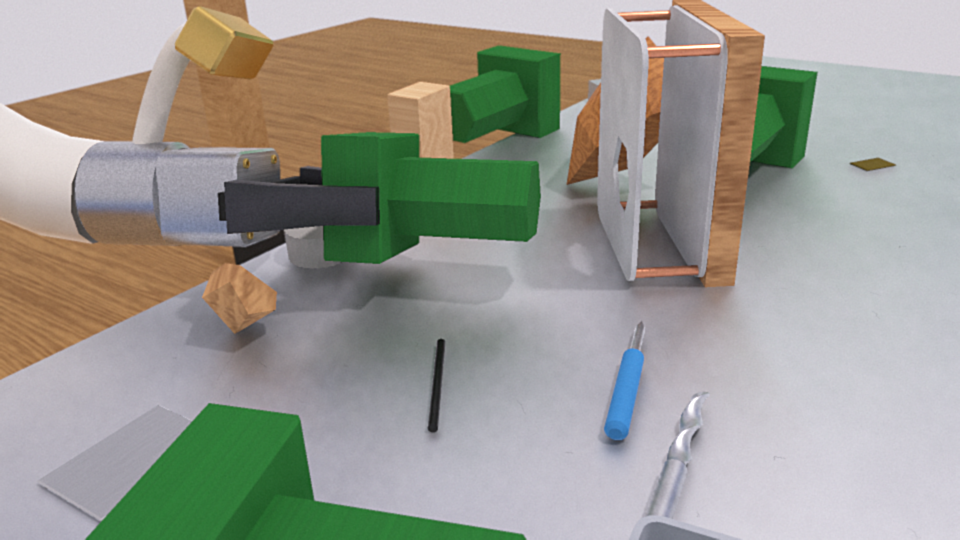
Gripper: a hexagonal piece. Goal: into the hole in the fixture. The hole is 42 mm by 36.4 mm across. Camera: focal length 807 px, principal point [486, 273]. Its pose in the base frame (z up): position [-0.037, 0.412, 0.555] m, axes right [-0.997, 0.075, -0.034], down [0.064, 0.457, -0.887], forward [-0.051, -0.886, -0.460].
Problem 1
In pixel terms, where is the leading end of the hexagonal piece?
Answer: [534, 200]

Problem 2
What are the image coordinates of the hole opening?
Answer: [620, 177]

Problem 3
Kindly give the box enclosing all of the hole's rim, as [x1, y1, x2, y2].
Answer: [613, 137, 628, 216]

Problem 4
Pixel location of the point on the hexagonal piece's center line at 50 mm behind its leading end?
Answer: [433, 196]

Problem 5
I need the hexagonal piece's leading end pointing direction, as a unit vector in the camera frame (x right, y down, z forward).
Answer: [0.97, 0.06, -0.22]

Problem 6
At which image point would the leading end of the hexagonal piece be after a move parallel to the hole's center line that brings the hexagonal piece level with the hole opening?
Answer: [630, 196]

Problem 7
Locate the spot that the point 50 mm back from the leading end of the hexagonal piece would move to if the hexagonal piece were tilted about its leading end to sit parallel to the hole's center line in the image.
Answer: [428, 206]

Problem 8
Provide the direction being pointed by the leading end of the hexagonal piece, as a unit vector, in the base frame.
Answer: [-0.96, 0.30, 0.01]

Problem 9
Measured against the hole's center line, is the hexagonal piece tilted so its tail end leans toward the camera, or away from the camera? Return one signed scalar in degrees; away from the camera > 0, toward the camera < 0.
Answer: 15

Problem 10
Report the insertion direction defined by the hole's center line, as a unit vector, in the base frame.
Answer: [-1.00, 0.03, 0.00]

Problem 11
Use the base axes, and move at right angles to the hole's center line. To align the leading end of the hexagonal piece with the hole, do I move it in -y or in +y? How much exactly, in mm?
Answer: -y, 23.7 mm

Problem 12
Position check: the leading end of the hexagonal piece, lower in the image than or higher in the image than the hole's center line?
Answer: Lower

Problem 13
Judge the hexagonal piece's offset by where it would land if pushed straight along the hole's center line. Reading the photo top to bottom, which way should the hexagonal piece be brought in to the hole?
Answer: Toward the top

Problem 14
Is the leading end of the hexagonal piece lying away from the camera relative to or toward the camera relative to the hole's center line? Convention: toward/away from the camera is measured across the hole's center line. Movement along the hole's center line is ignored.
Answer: Toward

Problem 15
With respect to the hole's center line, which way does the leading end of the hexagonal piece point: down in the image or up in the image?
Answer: Down

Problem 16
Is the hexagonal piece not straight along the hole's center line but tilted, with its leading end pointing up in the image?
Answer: No

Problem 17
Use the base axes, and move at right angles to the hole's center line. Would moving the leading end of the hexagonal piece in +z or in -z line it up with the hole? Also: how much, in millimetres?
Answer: +z, 0.8 mm

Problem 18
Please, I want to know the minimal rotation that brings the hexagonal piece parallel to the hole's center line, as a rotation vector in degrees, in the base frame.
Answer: [0, -1, 16]

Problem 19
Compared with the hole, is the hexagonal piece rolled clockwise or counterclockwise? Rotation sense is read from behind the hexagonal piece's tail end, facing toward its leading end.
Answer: Counterclockwise

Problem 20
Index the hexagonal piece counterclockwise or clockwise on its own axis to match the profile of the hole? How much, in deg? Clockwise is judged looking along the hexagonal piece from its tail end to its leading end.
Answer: Clockwise, 16°

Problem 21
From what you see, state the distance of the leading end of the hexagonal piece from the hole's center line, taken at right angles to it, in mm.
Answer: 23.7 mm
